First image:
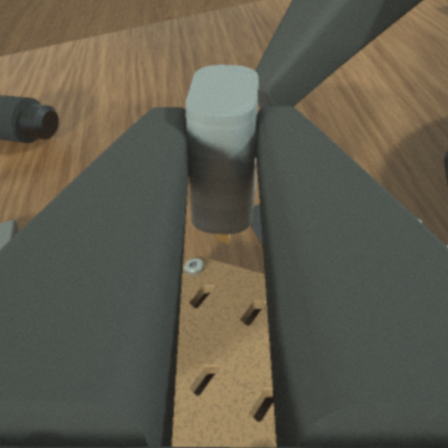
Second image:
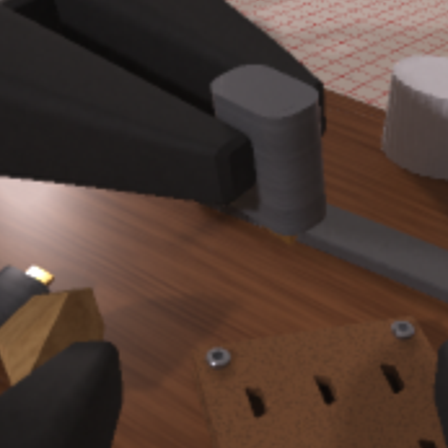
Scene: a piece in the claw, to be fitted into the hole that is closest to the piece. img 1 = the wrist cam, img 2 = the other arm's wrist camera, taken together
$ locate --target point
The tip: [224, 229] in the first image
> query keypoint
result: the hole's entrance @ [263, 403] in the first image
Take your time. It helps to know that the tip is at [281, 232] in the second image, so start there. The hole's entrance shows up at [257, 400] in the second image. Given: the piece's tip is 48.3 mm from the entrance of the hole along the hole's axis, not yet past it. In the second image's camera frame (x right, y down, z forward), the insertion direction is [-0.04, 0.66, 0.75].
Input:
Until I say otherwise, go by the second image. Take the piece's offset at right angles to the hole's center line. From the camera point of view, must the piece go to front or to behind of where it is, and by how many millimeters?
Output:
To behind, 1.6 mm

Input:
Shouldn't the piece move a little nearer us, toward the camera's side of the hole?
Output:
No

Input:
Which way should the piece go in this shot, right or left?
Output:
It should go left.

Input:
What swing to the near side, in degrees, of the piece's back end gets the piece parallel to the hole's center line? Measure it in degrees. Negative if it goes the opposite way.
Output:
-6

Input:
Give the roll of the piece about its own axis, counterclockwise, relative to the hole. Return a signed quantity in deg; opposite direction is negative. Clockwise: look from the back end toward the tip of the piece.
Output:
26

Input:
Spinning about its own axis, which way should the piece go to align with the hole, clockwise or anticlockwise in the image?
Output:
It should go clockwise.
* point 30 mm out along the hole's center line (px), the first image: [242, 308]
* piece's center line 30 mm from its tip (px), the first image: [223, 93]
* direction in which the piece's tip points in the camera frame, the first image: [0.02, 0.83, 0.56]
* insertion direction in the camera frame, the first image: [0.19, 0.84, 0.51]
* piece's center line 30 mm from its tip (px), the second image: [264, 94]
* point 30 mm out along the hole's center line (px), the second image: [263, 301]
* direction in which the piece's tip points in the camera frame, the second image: [0.11, 0.59, 0.80]
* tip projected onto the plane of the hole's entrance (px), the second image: [268, 406]
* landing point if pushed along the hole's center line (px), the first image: [260, 392]

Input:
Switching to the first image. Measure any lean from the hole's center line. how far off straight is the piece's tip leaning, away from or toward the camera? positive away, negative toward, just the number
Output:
+4°

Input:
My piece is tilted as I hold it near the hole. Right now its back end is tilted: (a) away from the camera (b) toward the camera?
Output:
b
